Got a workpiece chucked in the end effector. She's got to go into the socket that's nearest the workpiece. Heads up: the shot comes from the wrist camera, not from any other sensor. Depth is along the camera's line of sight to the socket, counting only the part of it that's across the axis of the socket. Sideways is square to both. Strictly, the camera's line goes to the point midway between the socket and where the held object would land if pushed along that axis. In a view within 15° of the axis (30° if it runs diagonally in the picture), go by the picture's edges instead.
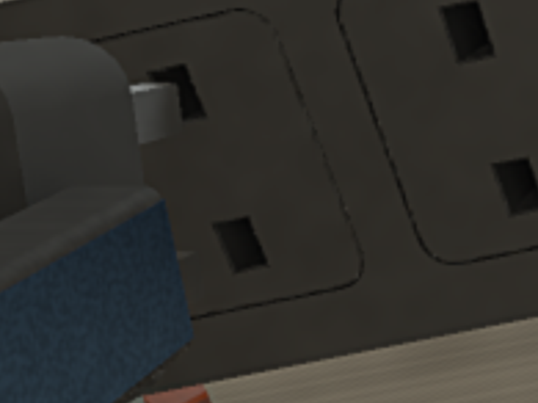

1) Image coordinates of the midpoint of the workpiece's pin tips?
[177, 191]

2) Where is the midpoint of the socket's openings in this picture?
[209, 171]

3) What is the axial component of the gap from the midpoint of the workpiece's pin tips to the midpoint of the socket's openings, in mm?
8.8

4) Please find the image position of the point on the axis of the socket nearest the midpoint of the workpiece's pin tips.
[174, 191]

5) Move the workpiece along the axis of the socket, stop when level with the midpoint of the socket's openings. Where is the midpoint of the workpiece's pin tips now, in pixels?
[212, 171]

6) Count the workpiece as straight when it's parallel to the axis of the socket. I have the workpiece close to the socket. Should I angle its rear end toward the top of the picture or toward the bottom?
Bottom

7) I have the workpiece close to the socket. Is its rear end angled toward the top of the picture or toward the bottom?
Top

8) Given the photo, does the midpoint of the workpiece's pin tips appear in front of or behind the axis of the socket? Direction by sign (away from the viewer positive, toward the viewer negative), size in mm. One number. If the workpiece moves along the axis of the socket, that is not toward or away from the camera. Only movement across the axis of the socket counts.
-0.3

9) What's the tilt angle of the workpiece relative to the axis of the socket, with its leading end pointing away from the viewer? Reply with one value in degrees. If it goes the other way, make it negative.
+6

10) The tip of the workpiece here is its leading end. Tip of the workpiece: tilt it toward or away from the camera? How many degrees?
Toward, 6°

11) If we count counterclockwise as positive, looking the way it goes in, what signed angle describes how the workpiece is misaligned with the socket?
-12°

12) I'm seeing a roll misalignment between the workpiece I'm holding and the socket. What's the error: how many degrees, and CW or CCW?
12° CW
